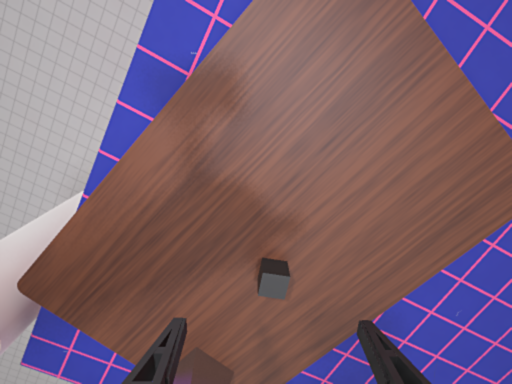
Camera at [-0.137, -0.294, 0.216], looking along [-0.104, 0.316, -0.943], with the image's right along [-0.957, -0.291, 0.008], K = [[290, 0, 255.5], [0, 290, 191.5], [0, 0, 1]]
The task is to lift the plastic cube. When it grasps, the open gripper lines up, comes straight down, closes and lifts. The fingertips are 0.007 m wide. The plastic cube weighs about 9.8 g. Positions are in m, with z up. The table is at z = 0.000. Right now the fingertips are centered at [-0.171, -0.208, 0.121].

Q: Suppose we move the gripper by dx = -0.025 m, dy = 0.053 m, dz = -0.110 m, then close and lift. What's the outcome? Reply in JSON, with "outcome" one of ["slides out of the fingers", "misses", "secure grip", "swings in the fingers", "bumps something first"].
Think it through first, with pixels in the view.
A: Open fingertips: [230, 278] and [314, 280]
Their height above the table: 0.012 m
Way in: clear.
The fingers overlap it by 0.011 m from their tips.
Width at the pads: 0.022 m
Once gripped, the pads press on it about 10° from head-on.
Weight: about 9.8 g
Center of mass: [273, 277], 0.001 m horizontally from the middle of where it's gripped
The pads can hold that.
Answer: {"outcome": "secure grip"}

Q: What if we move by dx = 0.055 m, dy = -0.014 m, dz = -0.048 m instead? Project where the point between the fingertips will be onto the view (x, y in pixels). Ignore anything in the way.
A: [177, 214]

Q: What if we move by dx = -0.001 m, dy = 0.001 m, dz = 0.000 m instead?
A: [273, 327]
